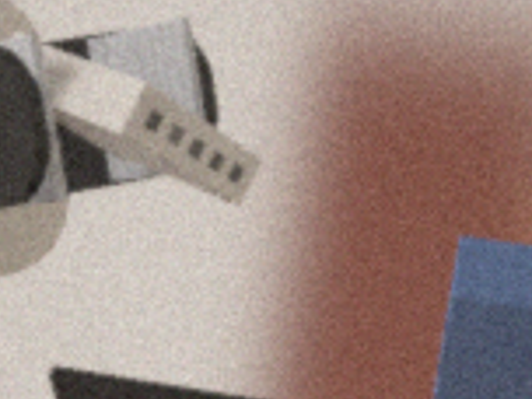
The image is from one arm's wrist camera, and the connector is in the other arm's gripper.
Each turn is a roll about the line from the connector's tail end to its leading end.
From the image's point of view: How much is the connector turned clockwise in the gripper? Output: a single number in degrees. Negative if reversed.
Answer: 32

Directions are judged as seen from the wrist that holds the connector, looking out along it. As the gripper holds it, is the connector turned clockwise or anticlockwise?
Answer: Anticlockwise

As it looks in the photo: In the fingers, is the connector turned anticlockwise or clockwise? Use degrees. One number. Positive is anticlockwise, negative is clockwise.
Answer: -32

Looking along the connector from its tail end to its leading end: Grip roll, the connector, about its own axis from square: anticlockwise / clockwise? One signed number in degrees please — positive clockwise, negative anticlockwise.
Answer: -32
